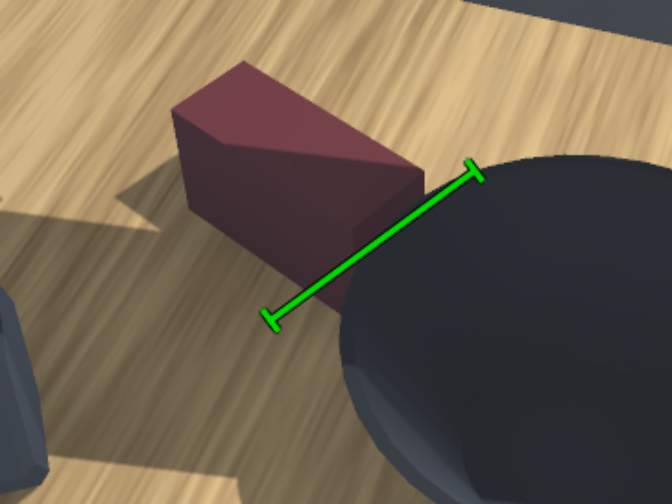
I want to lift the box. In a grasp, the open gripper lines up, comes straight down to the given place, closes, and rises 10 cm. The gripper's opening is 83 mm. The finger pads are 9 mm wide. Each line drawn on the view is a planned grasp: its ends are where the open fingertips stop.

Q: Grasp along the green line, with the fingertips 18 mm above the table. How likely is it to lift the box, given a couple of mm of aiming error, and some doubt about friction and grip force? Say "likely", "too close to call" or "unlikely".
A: likely
